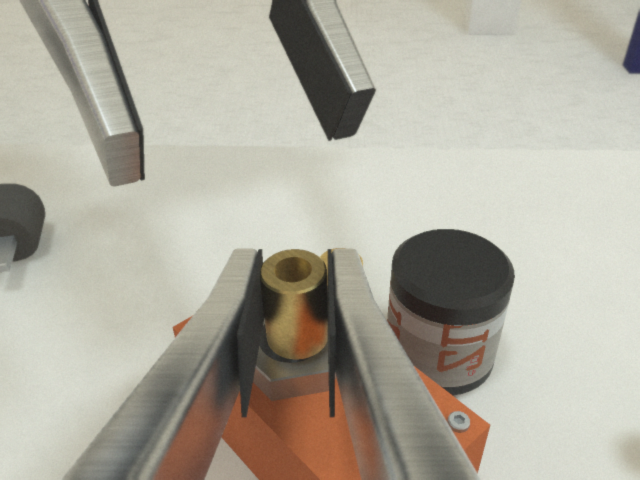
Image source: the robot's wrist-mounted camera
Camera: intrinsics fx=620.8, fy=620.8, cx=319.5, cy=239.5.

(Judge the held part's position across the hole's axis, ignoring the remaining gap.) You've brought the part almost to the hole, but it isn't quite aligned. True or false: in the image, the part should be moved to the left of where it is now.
True
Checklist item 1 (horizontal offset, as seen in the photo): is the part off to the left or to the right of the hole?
Right
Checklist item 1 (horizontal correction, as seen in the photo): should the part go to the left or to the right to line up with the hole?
Left
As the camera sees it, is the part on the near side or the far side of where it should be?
the near side
